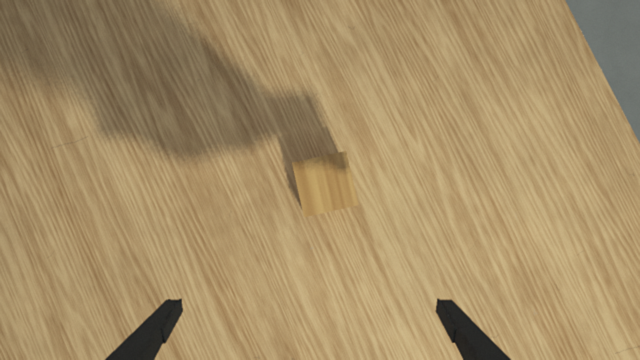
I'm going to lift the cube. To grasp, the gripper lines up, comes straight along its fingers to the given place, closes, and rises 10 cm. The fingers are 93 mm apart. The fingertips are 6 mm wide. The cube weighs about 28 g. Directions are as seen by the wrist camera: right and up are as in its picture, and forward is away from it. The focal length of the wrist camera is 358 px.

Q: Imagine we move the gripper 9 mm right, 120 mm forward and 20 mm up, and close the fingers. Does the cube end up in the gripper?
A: No

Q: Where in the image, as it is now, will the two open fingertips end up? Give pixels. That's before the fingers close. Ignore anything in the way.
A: [261, 216] and [393, 217]

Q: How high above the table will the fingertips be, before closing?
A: 13 mm
